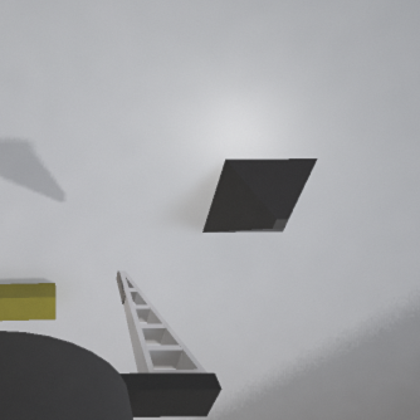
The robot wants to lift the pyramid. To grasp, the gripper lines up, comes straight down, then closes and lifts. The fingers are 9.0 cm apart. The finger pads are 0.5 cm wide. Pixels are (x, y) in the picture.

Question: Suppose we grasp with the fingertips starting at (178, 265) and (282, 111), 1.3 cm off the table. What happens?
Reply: The fingers miss it, and close on air.
